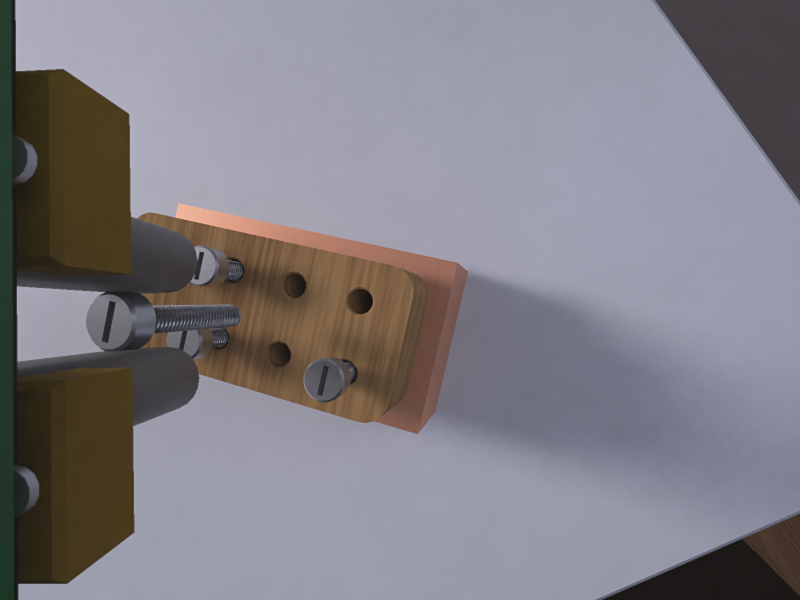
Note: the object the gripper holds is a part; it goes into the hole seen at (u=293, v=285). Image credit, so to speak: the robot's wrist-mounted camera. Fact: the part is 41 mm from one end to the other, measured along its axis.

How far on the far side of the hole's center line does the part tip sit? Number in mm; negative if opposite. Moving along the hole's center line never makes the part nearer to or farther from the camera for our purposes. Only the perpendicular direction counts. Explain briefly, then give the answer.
Leading end at [231, 315], hole at [293, 285]
Gap along the axis ≈ 17.2 mm
Pushed straight in, it lands at [263, 315]
Its miss has a component of 28.6 px further from the camera
Scale that way ≈ 3.07 px/mm
Offset = 28.6 / 3.07 = 9.3 mm
Answer: 9.3

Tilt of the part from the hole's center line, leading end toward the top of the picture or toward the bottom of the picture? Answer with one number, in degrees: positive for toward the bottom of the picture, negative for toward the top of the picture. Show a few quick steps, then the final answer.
Leading end at [231, 315]
30 mm back along its center line: [149, 319]
If it were straight, that would be at [150, 317]
The difference has a component of 2.8 px toward the bottom of the picture
At about 4.83 px/mm, that's 2.8 / 4.83 = 0.6 mm
Its tail end leans asin(0.6 / 30) = 1° that way, so its leading end points toward the top of the picture
Answer: -1
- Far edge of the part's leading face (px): [222, 315]
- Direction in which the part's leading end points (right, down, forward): [0.23, 0.00, 0.97]
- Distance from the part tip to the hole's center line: 13.1 mm
